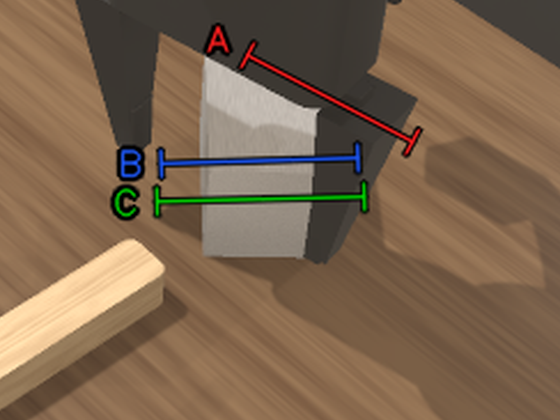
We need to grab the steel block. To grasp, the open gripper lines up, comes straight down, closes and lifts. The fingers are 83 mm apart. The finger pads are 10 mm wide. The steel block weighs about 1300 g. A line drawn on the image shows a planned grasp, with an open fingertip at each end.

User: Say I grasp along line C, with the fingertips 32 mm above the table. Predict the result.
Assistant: It swings in the fingers, since they grip too far from its center of mass.
